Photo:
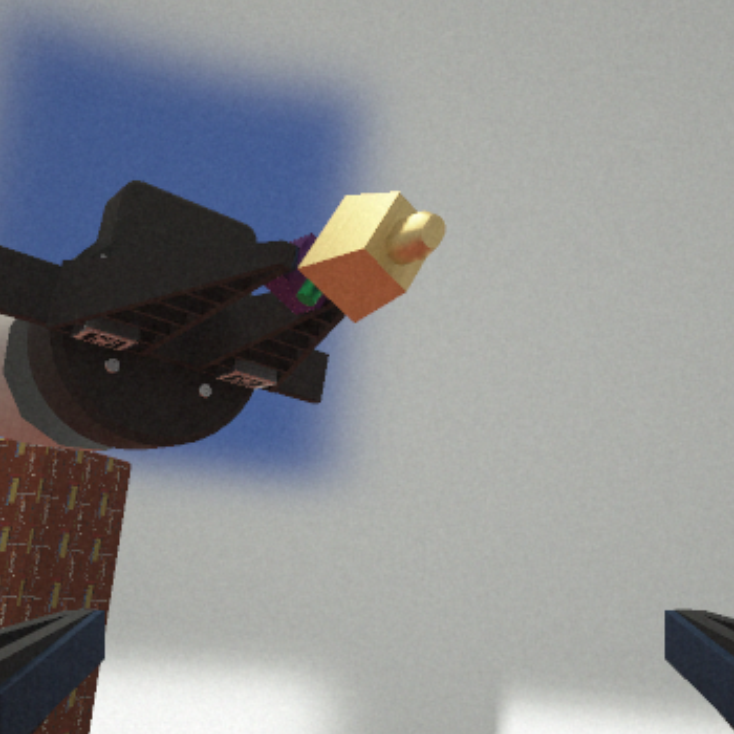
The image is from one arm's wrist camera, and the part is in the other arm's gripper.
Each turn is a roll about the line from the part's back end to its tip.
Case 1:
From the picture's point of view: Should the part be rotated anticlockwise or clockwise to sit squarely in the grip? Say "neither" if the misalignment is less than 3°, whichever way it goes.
anticlockwise
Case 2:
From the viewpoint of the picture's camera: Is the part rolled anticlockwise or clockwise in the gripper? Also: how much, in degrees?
clockwise, 22.5°
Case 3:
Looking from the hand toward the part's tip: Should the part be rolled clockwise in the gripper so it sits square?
yes
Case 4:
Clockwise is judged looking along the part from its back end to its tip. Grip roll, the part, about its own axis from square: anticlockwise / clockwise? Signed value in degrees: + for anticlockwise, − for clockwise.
22.5
